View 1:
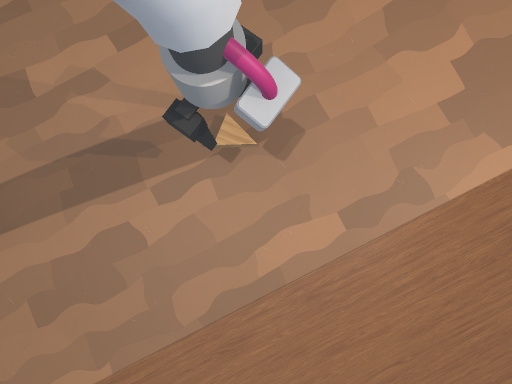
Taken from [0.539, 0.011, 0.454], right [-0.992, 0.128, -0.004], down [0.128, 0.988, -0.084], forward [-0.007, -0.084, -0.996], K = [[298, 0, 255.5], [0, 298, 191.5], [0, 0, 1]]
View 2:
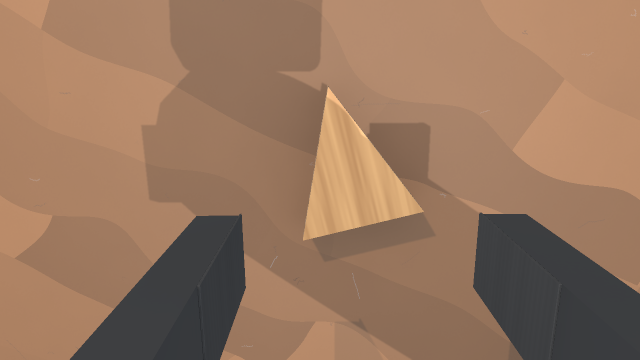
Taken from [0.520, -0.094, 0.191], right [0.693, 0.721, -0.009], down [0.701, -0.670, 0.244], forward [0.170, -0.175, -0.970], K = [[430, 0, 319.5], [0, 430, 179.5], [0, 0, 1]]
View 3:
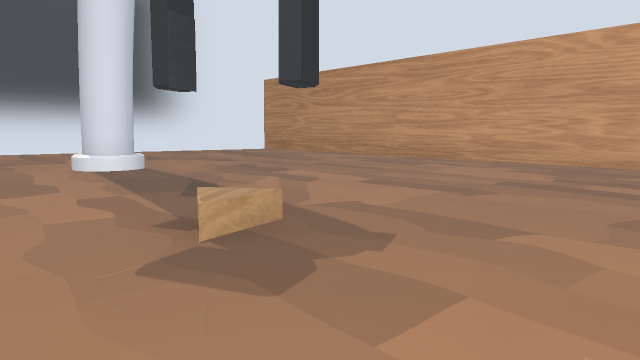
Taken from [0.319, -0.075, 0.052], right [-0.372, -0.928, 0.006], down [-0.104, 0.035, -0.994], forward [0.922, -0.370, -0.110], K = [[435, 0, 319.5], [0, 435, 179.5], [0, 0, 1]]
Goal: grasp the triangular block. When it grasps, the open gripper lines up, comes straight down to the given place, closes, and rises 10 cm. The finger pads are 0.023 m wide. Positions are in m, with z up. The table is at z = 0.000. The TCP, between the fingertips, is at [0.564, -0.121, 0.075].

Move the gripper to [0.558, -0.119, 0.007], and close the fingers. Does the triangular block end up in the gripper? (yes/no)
yes

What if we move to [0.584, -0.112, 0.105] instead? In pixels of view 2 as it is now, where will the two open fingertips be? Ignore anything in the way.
[314, 339] and [612, 338]

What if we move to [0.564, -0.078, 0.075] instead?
[352, 151] and [599, 149]

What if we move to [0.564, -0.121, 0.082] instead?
[239, 262] and [485, 261]
